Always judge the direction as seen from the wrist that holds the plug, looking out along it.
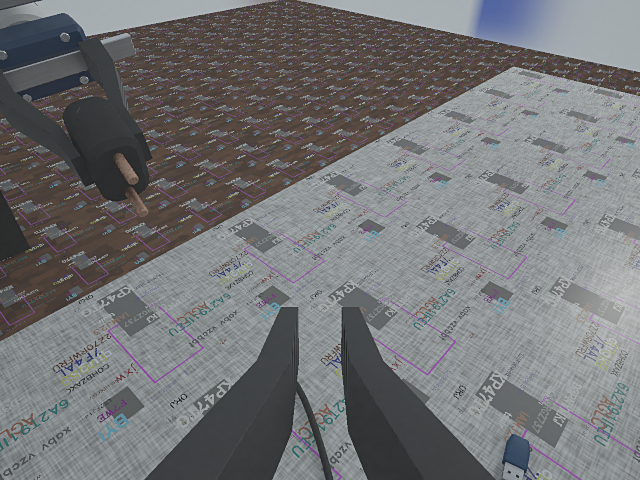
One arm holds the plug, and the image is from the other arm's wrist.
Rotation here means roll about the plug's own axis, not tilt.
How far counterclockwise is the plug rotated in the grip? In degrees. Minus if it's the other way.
4
